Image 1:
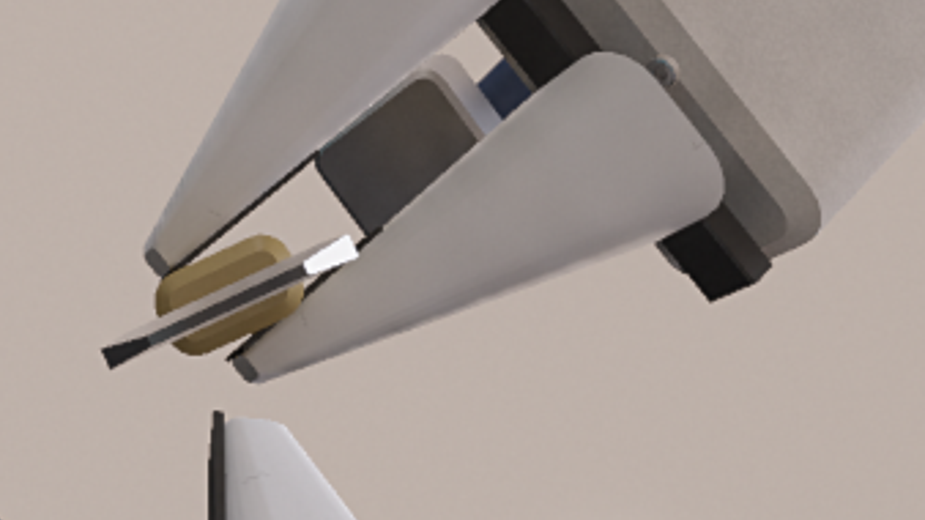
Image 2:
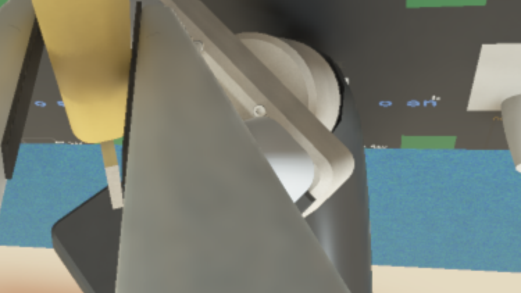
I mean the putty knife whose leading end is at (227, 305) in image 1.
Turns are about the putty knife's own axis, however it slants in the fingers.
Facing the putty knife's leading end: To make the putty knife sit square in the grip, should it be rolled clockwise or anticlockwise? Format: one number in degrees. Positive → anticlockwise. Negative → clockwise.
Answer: 15
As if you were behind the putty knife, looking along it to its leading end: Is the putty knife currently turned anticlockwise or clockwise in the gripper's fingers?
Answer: Anticlockwise
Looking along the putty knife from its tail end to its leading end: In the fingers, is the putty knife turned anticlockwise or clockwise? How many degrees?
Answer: 15° anticlockwise
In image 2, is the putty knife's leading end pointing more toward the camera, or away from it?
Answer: Away
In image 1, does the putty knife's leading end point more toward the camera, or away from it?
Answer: Toward
